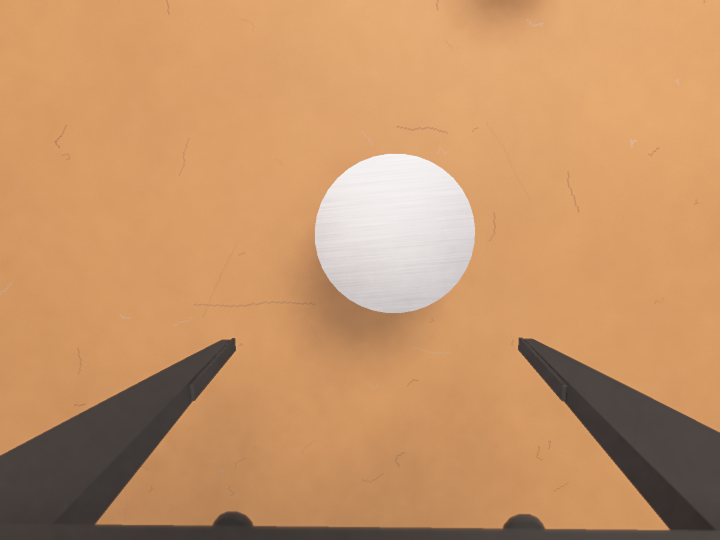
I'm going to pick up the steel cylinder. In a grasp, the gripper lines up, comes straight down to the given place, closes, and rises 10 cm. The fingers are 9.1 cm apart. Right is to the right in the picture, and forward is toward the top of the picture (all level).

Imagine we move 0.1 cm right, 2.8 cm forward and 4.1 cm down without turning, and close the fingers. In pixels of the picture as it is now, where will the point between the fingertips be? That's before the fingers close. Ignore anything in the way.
[378, 240]

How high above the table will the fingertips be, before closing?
3.8 cm

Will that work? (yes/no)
yes

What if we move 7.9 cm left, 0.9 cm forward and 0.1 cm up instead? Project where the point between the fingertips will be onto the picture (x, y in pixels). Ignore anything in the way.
[130, 315]

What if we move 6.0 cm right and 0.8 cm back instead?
[561, 369]
